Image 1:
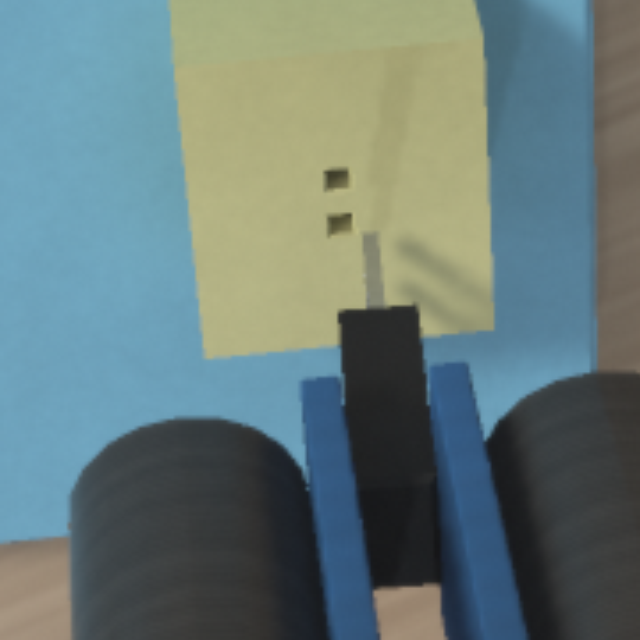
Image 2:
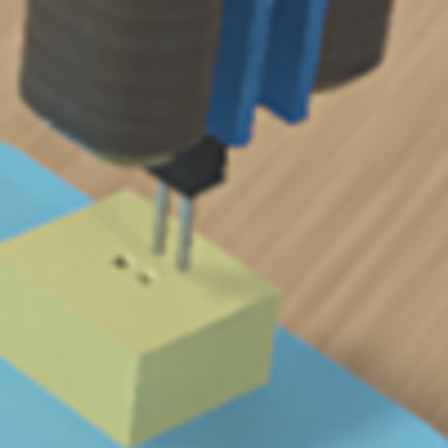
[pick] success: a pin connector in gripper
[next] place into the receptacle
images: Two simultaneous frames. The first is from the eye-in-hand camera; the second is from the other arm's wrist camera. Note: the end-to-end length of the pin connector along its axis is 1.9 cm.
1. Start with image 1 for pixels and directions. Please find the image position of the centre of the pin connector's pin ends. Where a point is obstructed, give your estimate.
[371, 261]
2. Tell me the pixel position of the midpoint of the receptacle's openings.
[340, 203]
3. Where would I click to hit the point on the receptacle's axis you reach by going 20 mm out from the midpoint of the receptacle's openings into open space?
[381, 479]
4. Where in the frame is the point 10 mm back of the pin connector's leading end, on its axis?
[384, 394]
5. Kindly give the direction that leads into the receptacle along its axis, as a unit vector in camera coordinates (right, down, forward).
[-0.11, -0.54, 0.84]
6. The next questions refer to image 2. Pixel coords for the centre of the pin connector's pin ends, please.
[169, 261]
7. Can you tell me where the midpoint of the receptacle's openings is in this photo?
[133, 269]
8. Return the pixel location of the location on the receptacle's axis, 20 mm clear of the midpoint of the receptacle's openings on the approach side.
[160, 29]
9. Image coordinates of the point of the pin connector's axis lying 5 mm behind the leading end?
[175, 204]
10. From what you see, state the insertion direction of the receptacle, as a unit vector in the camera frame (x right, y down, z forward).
[-0.02, 0.75, 0.66]
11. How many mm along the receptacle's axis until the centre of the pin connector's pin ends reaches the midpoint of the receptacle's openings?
2 mm
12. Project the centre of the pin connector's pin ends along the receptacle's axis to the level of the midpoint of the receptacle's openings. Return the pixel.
[167, 278]
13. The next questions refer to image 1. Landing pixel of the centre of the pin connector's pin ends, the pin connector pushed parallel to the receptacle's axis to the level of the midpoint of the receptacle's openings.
[368, 242]
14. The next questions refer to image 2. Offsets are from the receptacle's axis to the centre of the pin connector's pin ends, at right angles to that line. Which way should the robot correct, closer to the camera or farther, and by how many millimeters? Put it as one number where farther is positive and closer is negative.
+1 mm
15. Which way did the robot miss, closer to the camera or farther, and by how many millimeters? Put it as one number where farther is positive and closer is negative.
-1 mm
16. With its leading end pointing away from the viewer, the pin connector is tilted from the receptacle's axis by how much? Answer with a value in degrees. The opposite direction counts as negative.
1.7
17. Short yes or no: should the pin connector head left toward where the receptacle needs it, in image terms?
Yes
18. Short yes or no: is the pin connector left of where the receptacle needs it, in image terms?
No
